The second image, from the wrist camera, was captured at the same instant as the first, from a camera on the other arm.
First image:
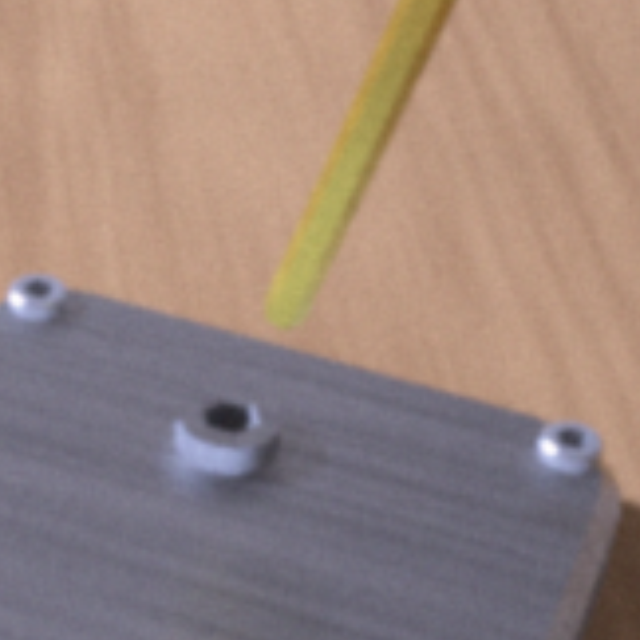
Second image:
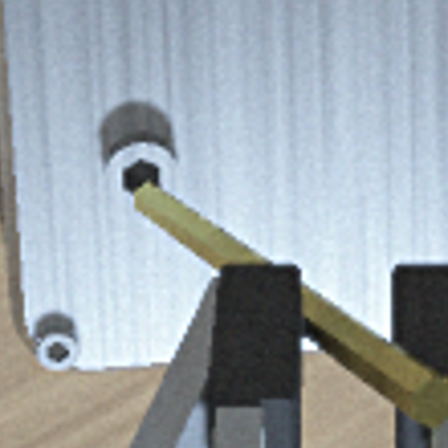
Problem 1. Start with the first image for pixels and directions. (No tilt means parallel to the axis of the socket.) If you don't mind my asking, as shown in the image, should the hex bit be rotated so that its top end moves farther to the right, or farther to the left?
Its top end should move 10.6° farther to the left.

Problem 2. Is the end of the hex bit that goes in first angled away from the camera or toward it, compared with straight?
away

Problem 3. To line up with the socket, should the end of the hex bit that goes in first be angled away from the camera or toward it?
toward

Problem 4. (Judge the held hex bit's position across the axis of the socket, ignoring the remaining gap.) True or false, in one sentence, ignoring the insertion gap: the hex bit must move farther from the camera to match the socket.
True, it must move farther from the camera.

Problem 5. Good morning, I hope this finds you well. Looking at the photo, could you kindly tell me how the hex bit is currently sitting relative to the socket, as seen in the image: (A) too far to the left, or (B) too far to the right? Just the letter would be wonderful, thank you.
B

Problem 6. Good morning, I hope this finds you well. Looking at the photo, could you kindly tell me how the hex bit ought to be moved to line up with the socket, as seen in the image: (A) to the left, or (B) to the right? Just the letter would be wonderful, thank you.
A
